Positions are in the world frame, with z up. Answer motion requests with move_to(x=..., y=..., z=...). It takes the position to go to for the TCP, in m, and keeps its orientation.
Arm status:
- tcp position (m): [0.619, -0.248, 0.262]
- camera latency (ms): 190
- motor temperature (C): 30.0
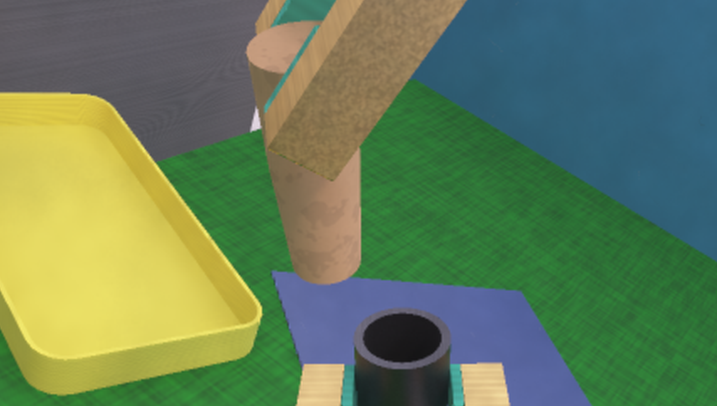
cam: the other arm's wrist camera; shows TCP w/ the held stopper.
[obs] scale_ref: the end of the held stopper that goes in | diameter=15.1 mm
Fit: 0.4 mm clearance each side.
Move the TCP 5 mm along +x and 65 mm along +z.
move_to(x=0.624, y=-0.248, z=0.327)
